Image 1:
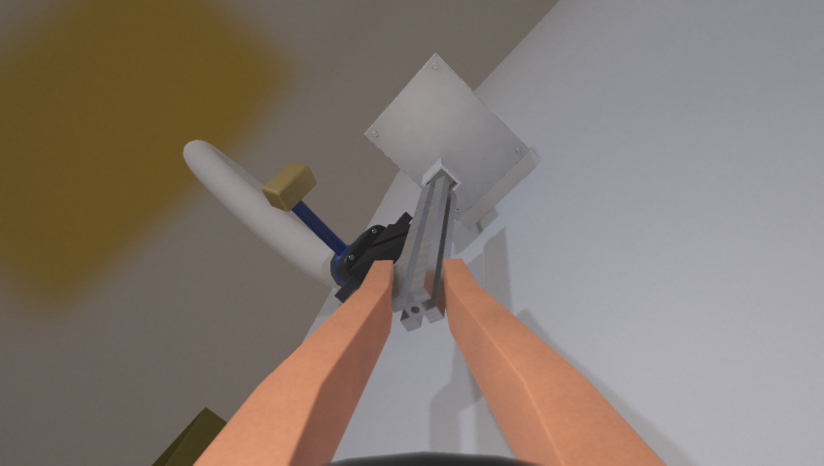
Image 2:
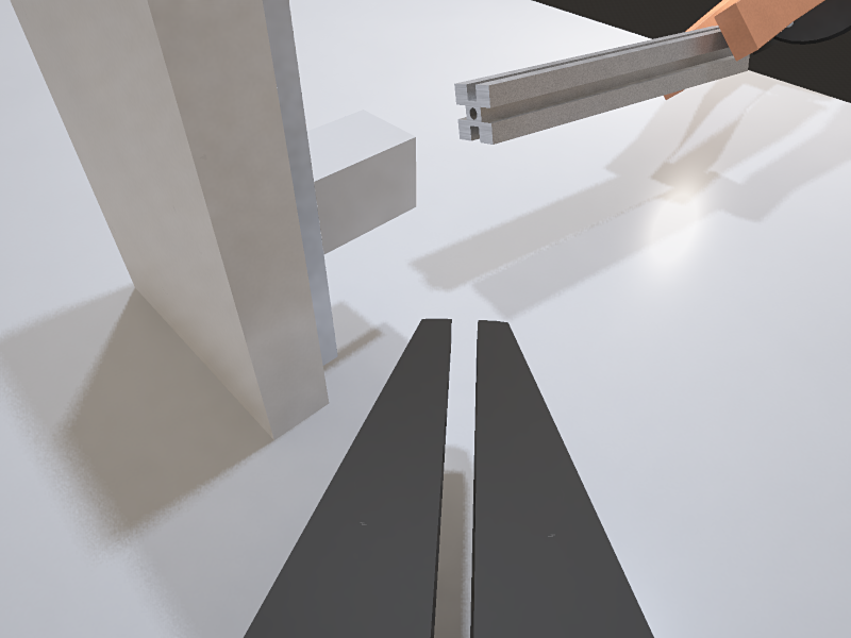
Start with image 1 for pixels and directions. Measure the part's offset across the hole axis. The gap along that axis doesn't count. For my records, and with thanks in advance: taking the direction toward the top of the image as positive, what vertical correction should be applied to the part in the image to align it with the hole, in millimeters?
-1.5 mm
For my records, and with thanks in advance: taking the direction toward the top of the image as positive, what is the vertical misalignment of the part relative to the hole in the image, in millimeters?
+1.5 mm
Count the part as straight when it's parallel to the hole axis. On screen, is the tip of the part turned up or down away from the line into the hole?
up
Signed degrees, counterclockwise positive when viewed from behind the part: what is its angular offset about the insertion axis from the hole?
-17
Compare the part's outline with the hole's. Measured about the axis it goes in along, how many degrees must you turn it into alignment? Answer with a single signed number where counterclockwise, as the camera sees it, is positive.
+17 degrees
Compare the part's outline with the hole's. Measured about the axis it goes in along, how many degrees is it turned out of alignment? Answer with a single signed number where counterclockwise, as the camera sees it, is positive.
-17 degrees
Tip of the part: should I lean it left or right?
Left.
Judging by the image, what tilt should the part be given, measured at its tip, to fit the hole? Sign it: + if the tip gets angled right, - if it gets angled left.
-5°
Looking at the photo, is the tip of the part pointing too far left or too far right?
It's pointing too far right.
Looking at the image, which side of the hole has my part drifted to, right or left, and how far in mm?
Left, 1.6 mm
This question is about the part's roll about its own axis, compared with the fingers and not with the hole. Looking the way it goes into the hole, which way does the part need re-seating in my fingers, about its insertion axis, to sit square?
Clockwise
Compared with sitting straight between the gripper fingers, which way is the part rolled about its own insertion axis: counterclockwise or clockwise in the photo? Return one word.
counterclockwise
